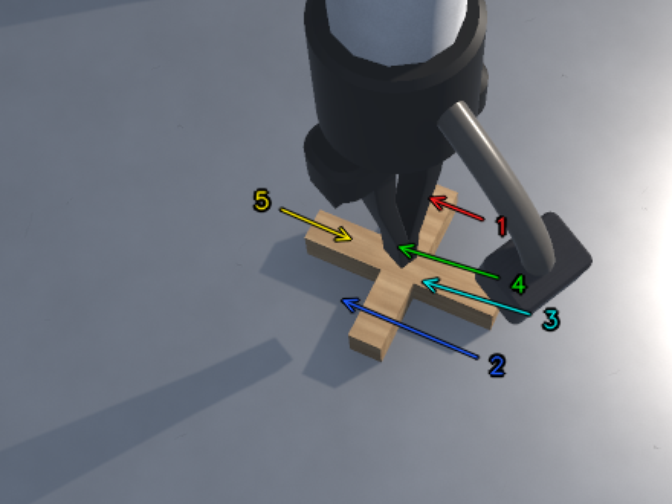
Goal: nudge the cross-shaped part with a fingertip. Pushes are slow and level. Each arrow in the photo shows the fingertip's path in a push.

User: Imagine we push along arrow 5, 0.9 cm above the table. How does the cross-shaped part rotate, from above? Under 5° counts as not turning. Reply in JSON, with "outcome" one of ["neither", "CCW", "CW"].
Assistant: {"outcome": "neither"}
